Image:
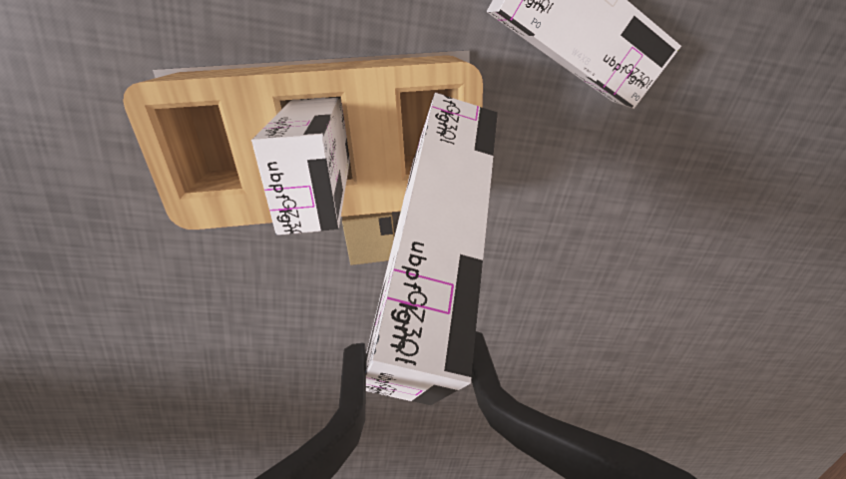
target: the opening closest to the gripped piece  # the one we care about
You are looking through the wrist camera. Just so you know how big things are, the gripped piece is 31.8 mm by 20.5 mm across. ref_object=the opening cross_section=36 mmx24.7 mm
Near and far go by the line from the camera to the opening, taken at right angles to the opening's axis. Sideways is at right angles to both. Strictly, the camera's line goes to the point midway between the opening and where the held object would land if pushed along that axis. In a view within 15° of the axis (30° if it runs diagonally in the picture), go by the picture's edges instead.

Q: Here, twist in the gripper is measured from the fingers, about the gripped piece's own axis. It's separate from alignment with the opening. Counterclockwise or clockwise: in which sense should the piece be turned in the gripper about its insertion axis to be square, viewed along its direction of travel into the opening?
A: Counterclockwise
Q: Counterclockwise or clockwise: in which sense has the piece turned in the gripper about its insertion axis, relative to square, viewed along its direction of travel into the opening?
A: Clockwise
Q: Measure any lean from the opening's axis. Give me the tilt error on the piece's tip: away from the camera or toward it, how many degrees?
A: Toward the camera, 18°
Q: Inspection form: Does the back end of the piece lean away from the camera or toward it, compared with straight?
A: The back end leans 18° away from the camera.
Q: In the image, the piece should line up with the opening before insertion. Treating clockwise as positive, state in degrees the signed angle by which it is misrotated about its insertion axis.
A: +17°
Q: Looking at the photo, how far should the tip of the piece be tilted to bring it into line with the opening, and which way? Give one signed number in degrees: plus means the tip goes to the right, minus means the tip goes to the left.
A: -28°
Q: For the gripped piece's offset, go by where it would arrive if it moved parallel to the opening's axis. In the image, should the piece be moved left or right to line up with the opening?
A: Left
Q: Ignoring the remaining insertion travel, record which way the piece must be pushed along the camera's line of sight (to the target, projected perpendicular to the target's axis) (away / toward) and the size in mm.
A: Away, 6 mm
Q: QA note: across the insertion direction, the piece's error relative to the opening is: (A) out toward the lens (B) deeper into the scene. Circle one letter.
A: A
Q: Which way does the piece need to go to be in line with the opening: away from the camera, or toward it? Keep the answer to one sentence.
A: It needs to go away from the camera.
